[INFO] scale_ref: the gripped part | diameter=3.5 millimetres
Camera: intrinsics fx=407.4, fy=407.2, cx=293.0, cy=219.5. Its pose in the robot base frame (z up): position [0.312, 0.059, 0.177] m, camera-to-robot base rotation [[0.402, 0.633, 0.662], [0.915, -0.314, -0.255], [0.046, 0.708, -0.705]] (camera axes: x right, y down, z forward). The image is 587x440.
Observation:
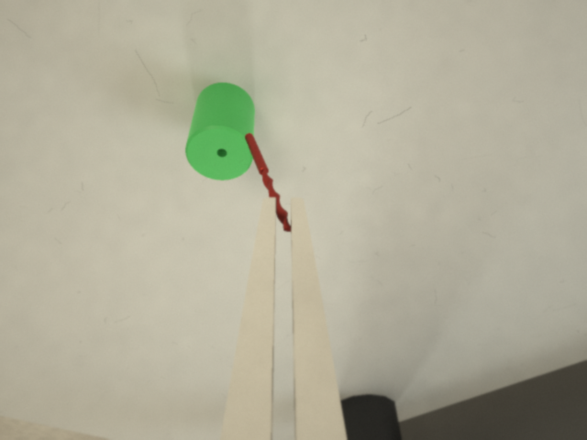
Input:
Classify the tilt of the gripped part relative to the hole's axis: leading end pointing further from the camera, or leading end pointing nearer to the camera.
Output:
Further
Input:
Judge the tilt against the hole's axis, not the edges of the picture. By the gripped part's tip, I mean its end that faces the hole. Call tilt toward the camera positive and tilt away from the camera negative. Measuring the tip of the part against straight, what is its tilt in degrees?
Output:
-6°
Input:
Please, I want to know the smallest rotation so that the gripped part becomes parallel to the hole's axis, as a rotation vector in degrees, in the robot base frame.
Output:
[14, -2, 0]
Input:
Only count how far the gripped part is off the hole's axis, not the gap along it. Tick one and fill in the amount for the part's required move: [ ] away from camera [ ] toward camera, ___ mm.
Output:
Away from camera, 12.8 mm
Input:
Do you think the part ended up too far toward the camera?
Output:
Yes
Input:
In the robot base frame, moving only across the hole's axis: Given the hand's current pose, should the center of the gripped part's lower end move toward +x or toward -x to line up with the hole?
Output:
+x
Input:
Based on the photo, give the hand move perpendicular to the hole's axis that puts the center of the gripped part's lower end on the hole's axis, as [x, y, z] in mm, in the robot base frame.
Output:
[5.0, -15.5, 0.0]
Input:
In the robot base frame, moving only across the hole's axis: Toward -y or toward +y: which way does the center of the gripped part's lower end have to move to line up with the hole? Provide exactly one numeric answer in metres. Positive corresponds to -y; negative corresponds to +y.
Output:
0.0155
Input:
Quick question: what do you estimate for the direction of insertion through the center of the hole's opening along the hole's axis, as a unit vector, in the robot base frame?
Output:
[0.00, 0.00, -1.00]
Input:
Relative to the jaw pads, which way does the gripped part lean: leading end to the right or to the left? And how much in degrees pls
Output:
16° left
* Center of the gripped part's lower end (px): (248, 136)
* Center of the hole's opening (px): (221, 152)
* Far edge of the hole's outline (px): (221, 157)
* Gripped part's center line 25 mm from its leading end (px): (264, 171)
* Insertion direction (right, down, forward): [-0.05, -0.71, 0.70]
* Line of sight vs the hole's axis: 36°
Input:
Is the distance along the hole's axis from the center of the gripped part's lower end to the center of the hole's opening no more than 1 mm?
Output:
No
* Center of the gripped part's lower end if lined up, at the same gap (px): (220, 160)
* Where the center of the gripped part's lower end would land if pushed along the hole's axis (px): (249, 129)
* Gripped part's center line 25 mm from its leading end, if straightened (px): (246, 177)
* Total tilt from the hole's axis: 15°
